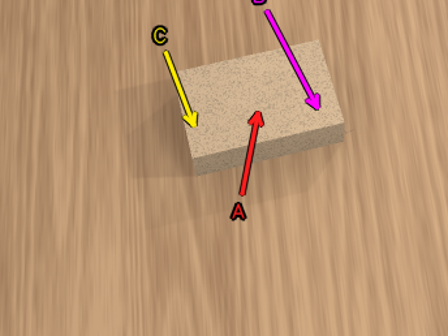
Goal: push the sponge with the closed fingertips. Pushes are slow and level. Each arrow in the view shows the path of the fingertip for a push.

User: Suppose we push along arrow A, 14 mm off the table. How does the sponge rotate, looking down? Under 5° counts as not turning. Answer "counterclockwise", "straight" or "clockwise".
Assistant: straight

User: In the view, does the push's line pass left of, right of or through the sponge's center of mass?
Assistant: Through it

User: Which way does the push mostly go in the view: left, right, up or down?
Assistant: up

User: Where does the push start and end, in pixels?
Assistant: From (242, 193) to (258, 113)
